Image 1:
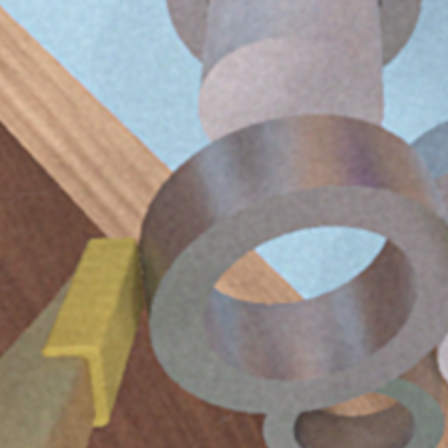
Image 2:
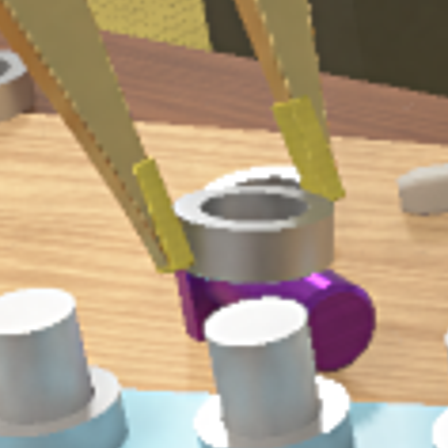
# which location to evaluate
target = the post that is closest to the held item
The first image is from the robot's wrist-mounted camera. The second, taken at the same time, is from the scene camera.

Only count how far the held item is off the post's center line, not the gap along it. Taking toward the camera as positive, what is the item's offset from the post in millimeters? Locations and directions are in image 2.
3.5 mm
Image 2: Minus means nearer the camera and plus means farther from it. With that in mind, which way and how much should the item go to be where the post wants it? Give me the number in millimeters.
+3.5 mm
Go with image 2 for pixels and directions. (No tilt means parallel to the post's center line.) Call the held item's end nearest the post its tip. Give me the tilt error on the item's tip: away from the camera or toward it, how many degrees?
Toward the camera, 7.1°
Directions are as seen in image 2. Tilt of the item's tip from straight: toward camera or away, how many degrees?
Toward, 7.1°
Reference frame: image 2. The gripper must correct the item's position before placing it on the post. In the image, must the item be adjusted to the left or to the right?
To the left
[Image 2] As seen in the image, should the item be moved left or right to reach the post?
Left
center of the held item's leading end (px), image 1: (292, 231)
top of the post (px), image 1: (291, 110)
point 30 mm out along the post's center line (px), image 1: (287, 283)
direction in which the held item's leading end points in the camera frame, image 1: [-0.26, -0.60, 0.75]
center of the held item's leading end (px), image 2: (254, 259)
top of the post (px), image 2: (255, 321)
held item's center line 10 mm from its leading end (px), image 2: (254, 218)
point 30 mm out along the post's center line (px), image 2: (234, 207)
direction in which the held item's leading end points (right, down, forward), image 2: [-0.06, 0.94, 0.33]
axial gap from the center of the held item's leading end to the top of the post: 17.8 mm
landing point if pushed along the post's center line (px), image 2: (266, 326)
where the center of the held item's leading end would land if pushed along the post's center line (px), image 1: (294, 134)
